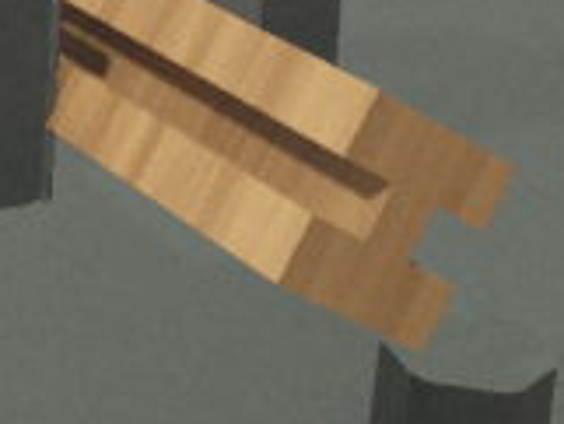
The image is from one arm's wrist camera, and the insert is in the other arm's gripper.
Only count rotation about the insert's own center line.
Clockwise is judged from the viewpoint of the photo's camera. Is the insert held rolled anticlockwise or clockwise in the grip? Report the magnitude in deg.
Clockwise, 30 degrees
